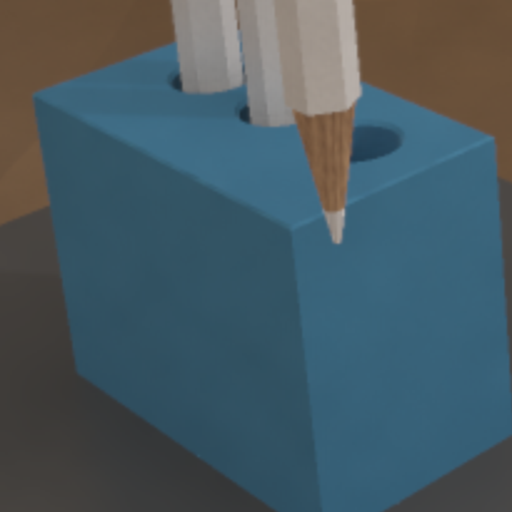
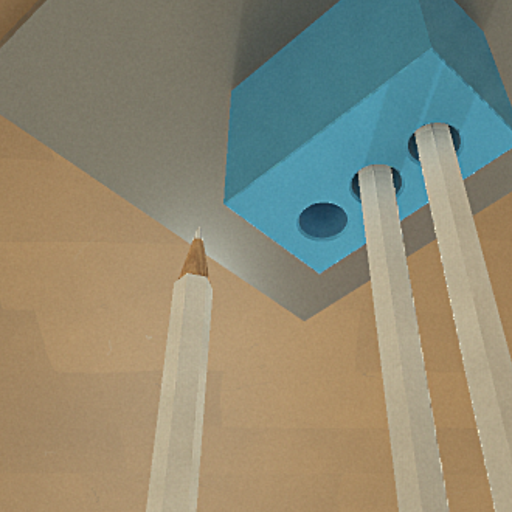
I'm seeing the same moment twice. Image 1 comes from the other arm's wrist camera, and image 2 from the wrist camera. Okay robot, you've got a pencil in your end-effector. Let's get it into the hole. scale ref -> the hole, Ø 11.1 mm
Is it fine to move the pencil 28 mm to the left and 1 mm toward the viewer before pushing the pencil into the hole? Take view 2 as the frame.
Not yet. That move goes the wrong way. Move the pencil 28 mm to the right and 1 mm toward the viewer. Then guide it straight in.
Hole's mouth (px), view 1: [356, 140]
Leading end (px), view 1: [337, 241]
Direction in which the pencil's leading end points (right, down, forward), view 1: [0.04, 0.93, 0.36]
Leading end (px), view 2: [199, 228]
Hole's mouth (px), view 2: [323, 222]
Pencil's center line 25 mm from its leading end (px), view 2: [190, 314]
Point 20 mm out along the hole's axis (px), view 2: [327, 288]
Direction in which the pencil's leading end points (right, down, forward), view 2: [-0.01, -0.63, 0.78]
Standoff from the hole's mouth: 1 mm
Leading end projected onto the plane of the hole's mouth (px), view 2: [199, 224]
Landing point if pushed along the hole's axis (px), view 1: [338, 249]
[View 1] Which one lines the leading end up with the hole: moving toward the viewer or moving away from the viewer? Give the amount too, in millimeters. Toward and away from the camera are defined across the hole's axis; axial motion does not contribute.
28 mm away
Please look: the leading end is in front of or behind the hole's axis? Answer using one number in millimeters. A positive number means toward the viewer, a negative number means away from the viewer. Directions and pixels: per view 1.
28
